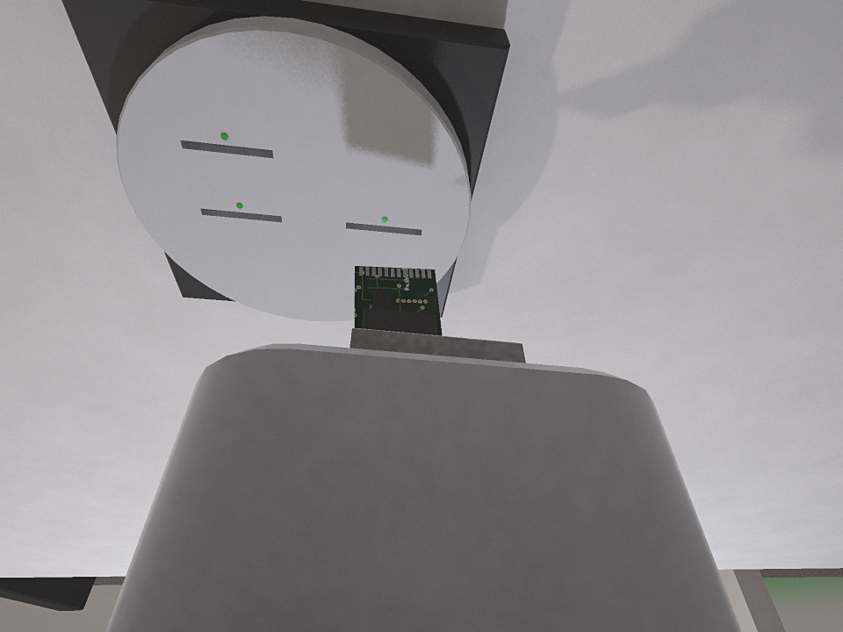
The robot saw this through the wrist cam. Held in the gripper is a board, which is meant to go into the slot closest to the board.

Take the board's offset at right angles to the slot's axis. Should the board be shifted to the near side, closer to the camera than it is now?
No

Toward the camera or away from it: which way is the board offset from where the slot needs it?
Toward

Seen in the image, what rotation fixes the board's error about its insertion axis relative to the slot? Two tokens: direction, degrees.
anticlockwise 1.8

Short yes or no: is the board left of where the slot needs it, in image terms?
No

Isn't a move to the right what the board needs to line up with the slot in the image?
No

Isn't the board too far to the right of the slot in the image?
Yes

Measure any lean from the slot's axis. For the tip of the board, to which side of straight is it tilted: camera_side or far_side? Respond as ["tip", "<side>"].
["tip", "camera_side"]

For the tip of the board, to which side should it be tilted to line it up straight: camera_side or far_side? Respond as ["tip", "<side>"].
["tip", "far_side"]

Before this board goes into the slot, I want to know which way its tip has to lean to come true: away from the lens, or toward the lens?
Away from the lens

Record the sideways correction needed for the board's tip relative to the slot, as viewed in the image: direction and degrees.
Right, 4.6°

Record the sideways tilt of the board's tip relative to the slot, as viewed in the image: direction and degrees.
Left, 4.6°
